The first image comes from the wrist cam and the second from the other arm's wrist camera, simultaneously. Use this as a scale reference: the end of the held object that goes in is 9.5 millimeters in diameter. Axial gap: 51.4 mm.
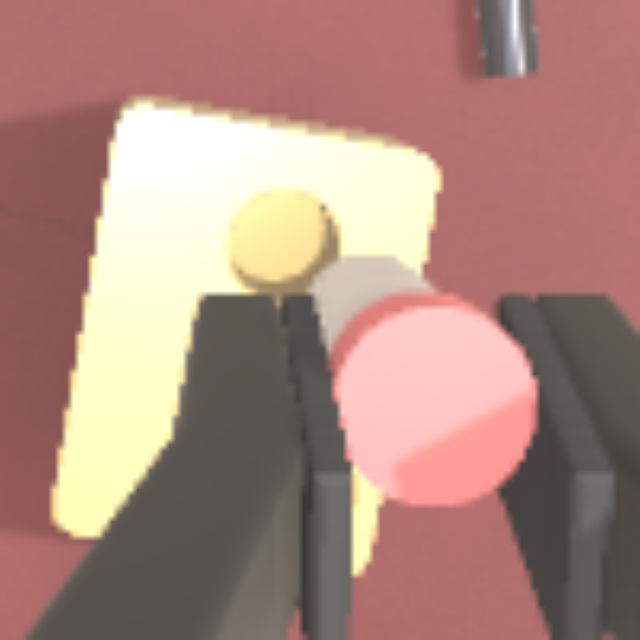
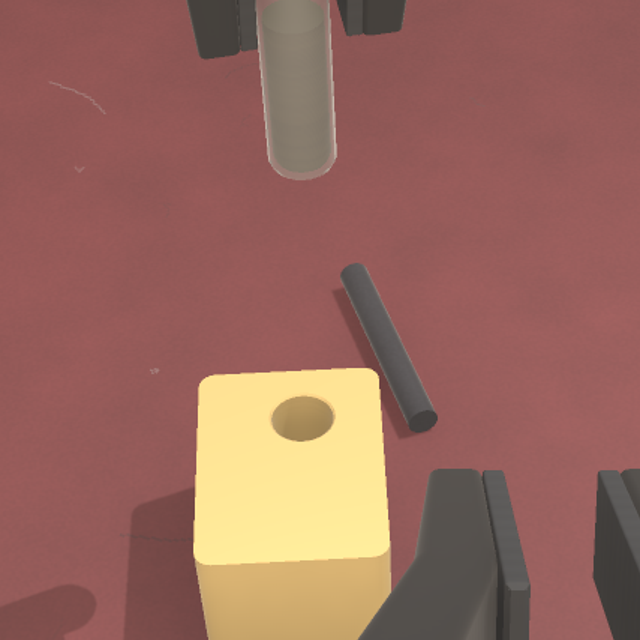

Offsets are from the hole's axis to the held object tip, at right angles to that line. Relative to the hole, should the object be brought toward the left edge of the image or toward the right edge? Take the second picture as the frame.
It should be brought toward the left edge.
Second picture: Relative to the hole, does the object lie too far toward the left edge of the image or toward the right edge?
It lies too far toward the right edge.
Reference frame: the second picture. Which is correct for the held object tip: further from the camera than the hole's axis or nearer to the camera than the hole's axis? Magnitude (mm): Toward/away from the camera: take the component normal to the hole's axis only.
0 mm
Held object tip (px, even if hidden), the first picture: (367, 316)
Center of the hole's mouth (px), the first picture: (284, 247)
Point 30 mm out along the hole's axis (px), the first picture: (306, 282)
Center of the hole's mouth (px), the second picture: (302, 416)
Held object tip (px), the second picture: (302, 160)
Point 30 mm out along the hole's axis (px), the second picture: (291, 278)
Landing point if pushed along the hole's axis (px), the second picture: (320, 414)
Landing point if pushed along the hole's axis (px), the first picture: (316, 248)
